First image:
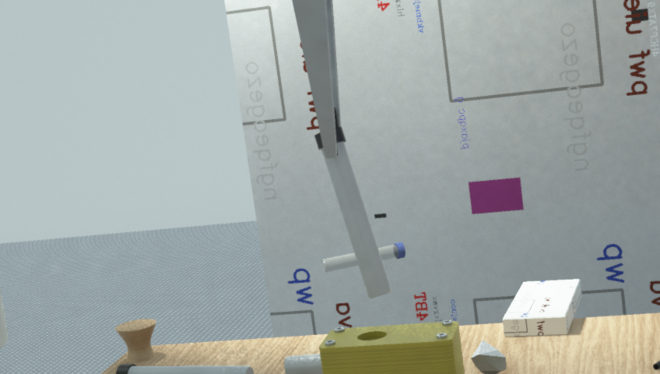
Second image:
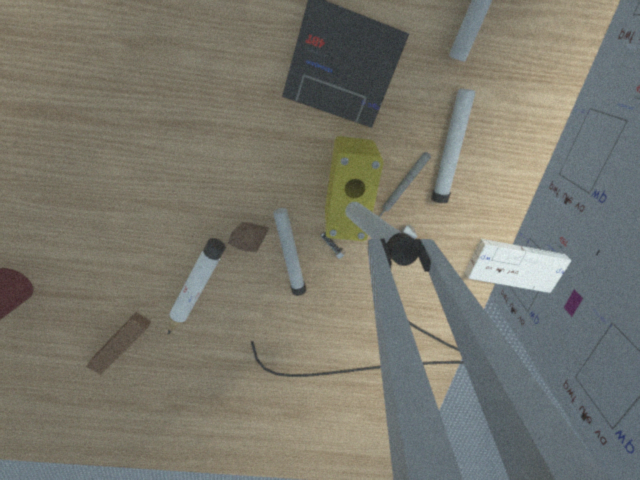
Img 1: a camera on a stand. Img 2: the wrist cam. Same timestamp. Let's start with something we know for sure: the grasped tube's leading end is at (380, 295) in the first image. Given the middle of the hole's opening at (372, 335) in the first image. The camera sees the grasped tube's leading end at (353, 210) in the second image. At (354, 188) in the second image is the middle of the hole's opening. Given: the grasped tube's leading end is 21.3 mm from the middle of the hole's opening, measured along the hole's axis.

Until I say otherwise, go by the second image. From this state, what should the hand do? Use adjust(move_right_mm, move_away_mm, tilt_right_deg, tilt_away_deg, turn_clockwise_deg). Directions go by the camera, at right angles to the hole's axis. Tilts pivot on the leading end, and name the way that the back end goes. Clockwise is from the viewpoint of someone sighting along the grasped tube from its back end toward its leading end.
adjust(3.9, -6.5, -14, 9, 0)
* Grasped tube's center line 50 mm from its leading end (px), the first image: (350, 201)
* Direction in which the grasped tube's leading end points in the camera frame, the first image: [0.30, 0.95, -0.07]
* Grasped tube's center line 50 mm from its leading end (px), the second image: (378, 230)
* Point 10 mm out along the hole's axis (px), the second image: (356, 194)
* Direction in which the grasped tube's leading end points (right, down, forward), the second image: [-0.20, -0.32, 0.93]
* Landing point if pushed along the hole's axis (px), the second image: (351, 198)
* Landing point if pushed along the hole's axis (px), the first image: (385, 335)
